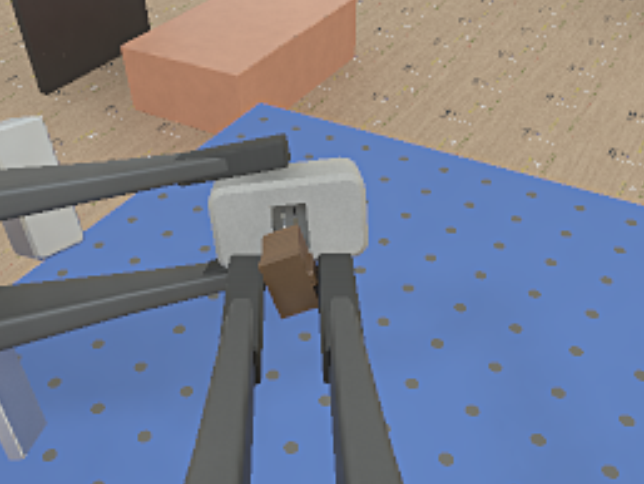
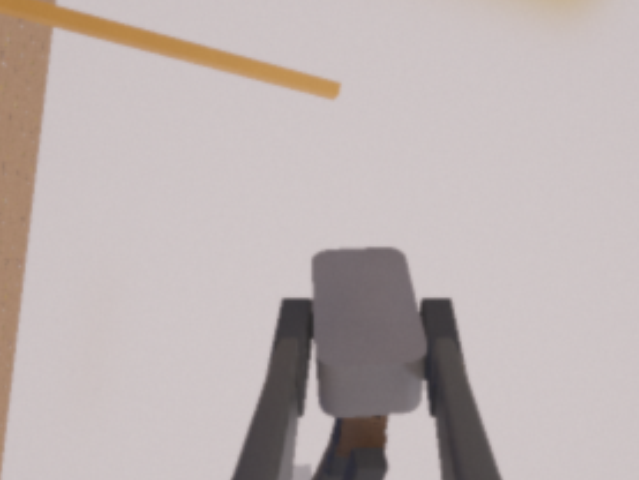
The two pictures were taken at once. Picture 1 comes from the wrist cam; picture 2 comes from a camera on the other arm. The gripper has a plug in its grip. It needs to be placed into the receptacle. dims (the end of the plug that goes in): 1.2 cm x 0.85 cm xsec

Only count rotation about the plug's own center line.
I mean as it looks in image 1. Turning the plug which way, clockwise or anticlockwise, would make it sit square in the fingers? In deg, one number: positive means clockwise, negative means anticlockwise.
20
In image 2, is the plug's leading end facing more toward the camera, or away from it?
toward
